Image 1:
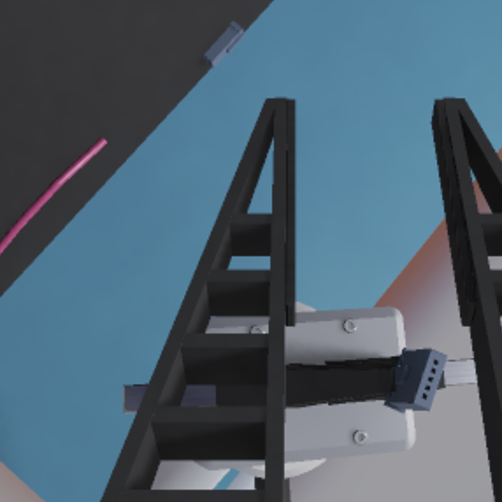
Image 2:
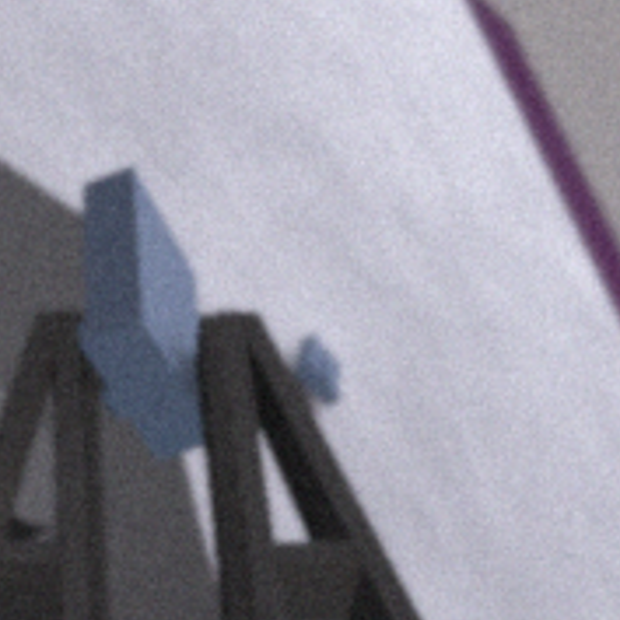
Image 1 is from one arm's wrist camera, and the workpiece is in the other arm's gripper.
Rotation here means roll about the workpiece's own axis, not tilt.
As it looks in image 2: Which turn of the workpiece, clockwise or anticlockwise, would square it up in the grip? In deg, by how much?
Clockwise, 27°
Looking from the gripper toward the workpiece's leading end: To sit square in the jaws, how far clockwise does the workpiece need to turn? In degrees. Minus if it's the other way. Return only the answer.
27
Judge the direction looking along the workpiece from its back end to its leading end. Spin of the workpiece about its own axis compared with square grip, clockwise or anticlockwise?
Anticlockwise
